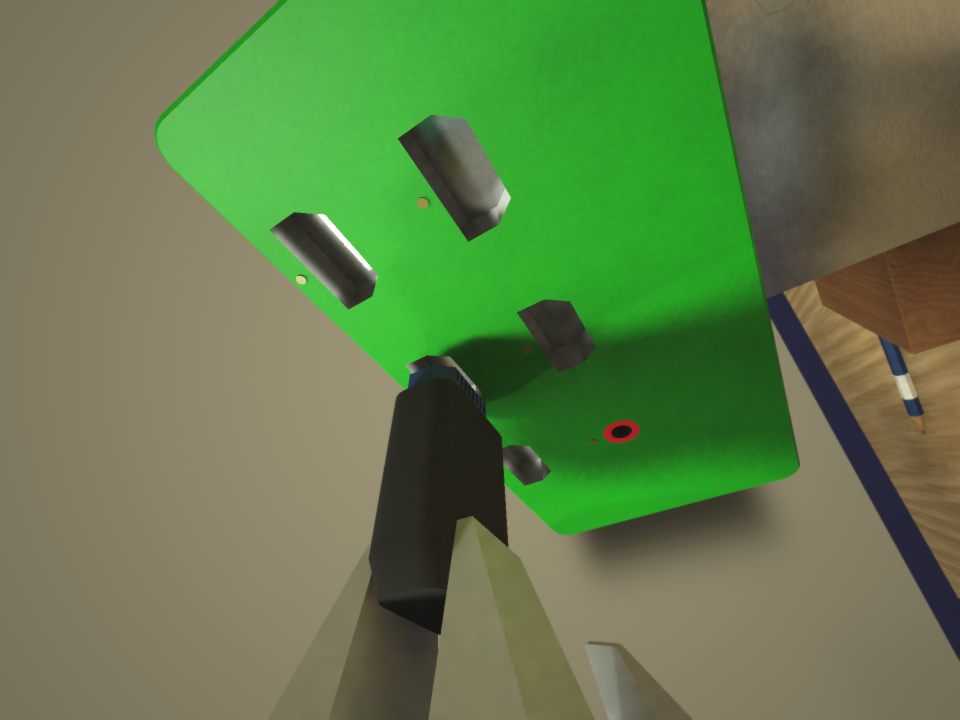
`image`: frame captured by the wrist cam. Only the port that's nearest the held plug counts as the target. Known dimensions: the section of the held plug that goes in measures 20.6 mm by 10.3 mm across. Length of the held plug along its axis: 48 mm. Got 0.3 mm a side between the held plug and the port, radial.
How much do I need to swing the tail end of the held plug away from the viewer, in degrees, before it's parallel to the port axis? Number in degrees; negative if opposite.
0
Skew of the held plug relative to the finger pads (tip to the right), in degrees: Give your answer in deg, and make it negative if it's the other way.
-1
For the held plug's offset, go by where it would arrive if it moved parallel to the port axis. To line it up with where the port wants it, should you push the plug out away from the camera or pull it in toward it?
Push out
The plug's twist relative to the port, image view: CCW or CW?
CW
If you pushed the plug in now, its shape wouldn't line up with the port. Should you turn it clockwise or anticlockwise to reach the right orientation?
Turn it anticlockwise.
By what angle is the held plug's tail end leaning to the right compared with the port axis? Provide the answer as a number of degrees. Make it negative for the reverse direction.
1
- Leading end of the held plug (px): (452, 392)
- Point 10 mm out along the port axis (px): (446, 415)
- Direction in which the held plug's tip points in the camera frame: [-0.01, -0.68, 0.73]
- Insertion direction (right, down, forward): [0.00, -0.68, 0.74]
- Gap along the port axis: 0.004 m
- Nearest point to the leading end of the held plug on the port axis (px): (447, 395)
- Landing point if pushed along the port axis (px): (453, 381)
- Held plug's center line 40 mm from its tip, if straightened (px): (441, 562)
